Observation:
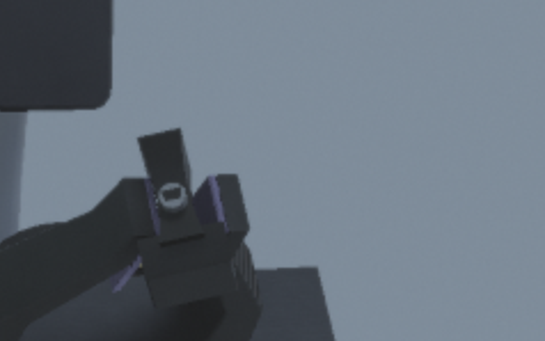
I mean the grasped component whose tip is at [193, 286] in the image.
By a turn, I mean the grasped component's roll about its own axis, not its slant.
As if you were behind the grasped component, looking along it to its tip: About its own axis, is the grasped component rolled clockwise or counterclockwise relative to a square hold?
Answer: Clockwise
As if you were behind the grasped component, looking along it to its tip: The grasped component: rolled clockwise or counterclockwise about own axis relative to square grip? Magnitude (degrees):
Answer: Clockwise, 25.7 degrees
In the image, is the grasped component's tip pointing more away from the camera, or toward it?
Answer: Toward
